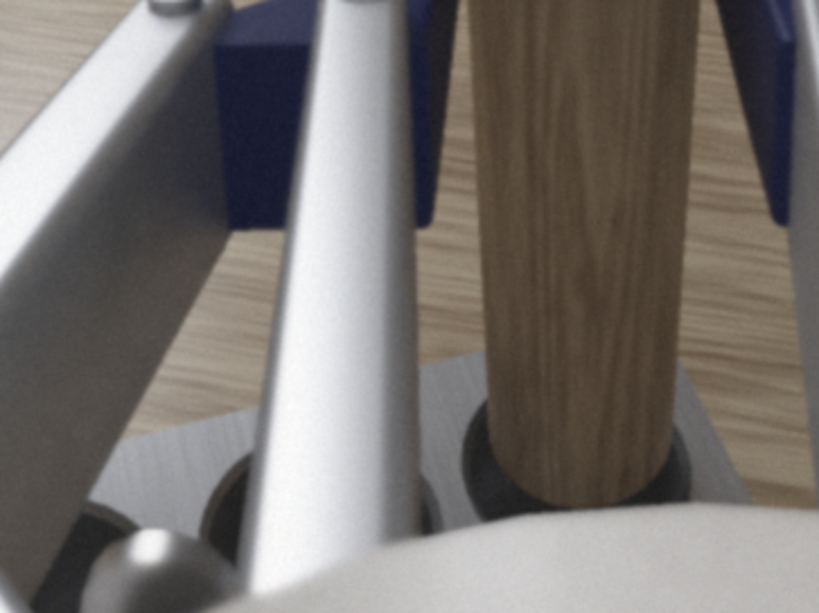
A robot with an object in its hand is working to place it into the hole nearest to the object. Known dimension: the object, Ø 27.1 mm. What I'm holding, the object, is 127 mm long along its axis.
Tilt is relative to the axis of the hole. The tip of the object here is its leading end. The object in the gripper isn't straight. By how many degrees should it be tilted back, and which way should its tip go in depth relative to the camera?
1.5°, tip toward the camera
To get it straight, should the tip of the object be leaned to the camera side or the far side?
Lean it 1.5° to the camera side.
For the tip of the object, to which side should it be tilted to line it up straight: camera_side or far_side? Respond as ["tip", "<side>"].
["tip", "camera_side"]
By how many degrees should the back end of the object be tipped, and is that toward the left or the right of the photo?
6.1°, toward the right.
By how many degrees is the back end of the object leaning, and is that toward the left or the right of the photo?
6.1°, toward the left.
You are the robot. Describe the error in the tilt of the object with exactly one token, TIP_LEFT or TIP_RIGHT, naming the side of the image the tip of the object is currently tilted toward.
TIP_RIGHT
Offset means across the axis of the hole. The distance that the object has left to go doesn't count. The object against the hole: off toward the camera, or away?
away
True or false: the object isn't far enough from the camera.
False
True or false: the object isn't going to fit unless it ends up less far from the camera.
True
